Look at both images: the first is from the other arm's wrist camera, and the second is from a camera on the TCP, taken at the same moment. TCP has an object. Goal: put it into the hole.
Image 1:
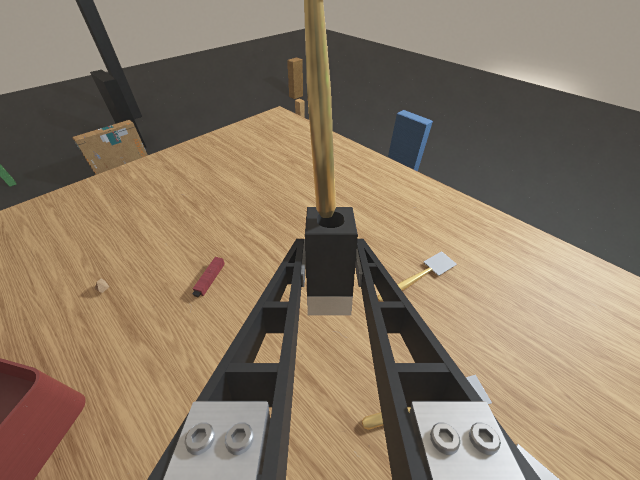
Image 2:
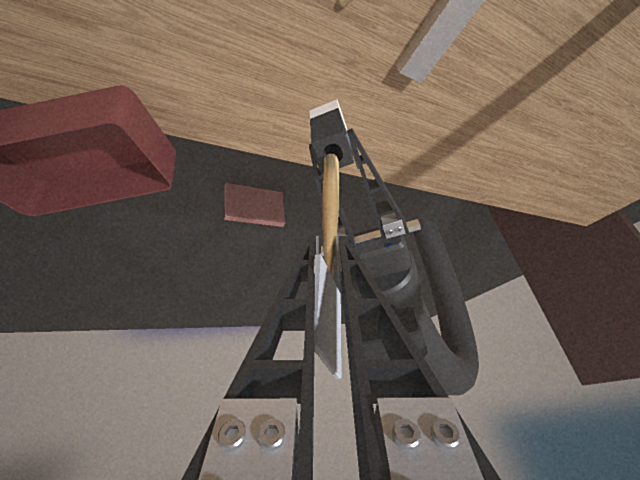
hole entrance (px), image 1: (330, 219)
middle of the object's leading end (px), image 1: (326, 214)
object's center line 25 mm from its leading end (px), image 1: (323, 159)
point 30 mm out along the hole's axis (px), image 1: (331, 154)
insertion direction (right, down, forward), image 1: [0.00, 0.83, 0.56]
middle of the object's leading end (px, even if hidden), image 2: (331, 158)
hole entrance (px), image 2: (333, 153)
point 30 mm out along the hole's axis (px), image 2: (336, 180)
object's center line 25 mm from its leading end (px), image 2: (331, 179)
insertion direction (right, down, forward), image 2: [-0.04, -0.74, 0.67]
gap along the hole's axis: 3.0 mm
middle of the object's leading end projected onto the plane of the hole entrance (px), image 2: (331, 156)
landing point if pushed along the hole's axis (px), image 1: (326, 220)

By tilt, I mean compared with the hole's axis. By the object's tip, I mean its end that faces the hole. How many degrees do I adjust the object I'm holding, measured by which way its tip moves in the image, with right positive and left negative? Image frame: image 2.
-4°

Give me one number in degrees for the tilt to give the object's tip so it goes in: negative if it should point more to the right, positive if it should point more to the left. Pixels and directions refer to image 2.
+4°

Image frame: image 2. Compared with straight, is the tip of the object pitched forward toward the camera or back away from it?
The tip is pitched back away from the camera.

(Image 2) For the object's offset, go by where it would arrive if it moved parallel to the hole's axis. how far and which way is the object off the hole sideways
1.5 mm left

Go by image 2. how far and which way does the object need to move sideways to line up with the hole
1.5 mm right

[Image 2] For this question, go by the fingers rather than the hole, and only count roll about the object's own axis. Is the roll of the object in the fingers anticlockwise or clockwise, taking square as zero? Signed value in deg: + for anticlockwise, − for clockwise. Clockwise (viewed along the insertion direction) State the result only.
19

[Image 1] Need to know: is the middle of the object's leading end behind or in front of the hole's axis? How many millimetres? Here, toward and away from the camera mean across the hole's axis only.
1.2 mm in front

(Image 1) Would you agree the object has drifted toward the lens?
Yes
